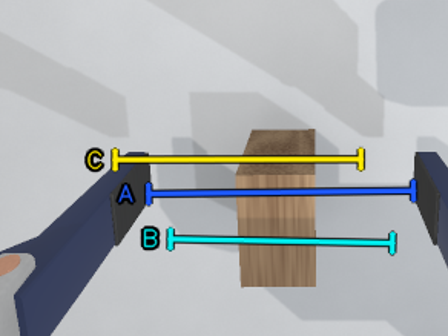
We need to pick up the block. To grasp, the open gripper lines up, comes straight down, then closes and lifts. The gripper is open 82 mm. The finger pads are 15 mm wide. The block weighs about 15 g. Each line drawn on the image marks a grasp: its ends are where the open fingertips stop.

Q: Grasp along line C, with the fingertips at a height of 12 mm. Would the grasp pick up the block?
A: Yes.
